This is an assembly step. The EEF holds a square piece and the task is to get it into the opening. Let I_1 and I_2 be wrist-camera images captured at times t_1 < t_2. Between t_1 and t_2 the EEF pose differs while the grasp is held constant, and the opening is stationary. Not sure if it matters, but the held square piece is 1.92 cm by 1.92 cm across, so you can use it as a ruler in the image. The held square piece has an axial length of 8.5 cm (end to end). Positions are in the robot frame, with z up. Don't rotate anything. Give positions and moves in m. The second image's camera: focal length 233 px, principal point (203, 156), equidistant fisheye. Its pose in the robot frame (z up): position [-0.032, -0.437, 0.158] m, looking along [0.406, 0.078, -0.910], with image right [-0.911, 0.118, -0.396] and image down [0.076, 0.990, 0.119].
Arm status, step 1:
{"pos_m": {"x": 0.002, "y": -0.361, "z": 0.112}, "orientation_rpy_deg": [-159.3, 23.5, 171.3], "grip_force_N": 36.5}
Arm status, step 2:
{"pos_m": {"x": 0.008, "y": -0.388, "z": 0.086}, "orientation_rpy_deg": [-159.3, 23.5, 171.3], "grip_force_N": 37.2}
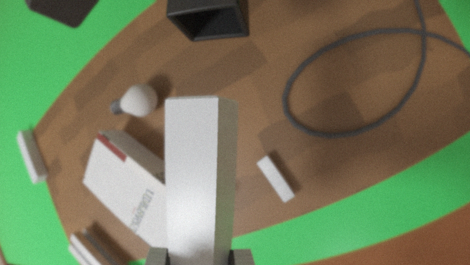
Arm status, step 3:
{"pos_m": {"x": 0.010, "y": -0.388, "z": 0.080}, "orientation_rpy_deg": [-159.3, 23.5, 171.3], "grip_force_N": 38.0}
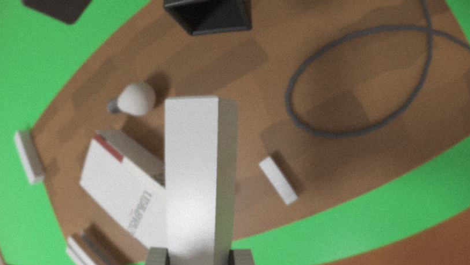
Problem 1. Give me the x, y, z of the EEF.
{"x": 0.010, "y": -0.388, "z": 0.080}

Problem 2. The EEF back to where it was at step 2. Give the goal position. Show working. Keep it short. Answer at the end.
Now at {"x": 0.010, "y": -0.388, "z": 0.080}
Move by {"x": -0.002, "y": 0.000, "z": 0.006}
x: 0.010 - 0.002 = 0.008
y: -0.388 + 0.000 = -0.388
z: 0.080 + 0.006 = 0.086
=> {"x": 0.008, "y": -0.388, "z": 0.086}
